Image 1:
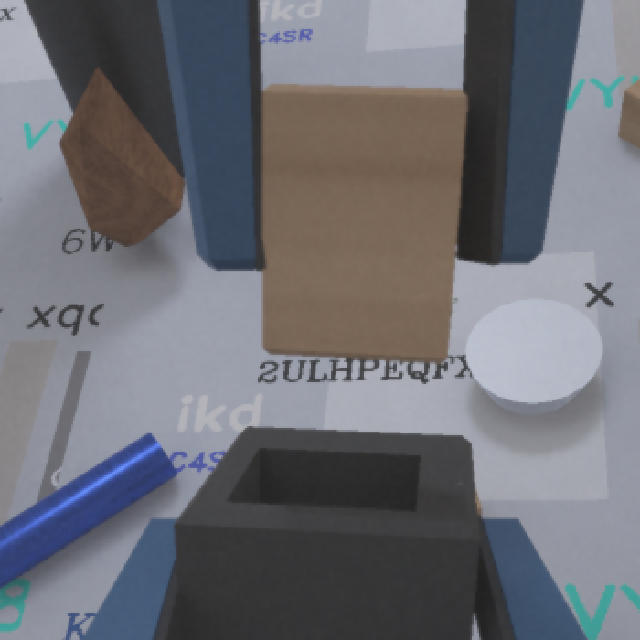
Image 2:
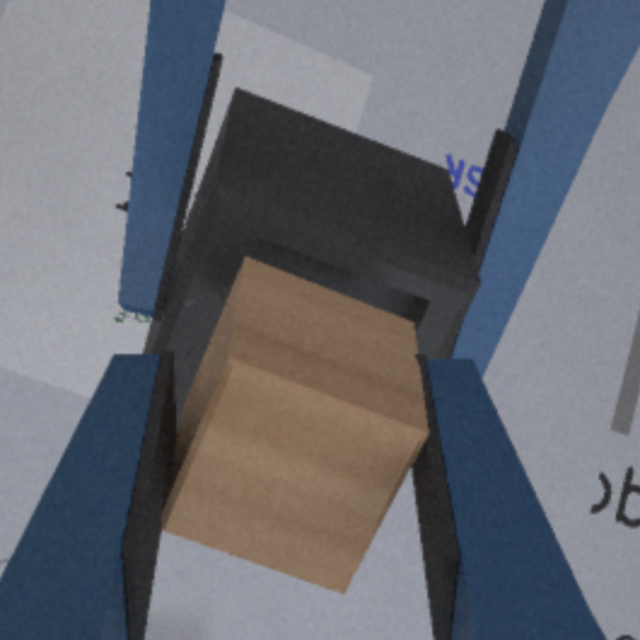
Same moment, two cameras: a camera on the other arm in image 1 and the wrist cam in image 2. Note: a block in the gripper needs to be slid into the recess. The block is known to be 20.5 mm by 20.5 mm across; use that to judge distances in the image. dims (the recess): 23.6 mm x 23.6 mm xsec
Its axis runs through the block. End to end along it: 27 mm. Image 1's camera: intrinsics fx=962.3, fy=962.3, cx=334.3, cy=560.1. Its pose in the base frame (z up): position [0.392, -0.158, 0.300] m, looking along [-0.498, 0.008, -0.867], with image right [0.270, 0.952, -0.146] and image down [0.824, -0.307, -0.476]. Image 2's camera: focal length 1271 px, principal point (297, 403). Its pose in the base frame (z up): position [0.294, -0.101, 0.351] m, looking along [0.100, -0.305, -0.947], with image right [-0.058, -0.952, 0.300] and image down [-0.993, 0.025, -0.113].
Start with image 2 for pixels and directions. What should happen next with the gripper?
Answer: Move the block 2.0 mm right and 7.2 mm away from the camera. Then slide it straight in.

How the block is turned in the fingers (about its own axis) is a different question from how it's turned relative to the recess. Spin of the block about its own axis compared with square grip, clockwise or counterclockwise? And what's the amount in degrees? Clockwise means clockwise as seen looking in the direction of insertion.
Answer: Clockwise, 21 deg
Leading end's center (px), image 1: (363, 343)
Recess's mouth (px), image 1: (330, 477)
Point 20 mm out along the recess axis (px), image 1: (332, 326)
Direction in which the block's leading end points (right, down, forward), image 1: [-0.03, 0.92, 0.40]
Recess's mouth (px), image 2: (312, 347)
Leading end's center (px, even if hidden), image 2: (296, 362)
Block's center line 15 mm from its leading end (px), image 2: (292, 425)
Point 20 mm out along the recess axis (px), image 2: (312, 421)
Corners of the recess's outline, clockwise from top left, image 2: (259, 237), (430, 301), (360, 448), (198, 392)
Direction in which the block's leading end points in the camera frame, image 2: [0.03, -0.47, 0.88]
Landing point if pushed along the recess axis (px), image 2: (298, 297)
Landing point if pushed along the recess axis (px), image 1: (359, 493)

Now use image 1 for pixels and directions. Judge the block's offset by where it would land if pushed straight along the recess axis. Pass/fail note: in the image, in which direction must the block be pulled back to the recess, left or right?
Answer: Left

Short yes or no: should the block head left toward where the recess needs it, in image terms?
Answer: Yes
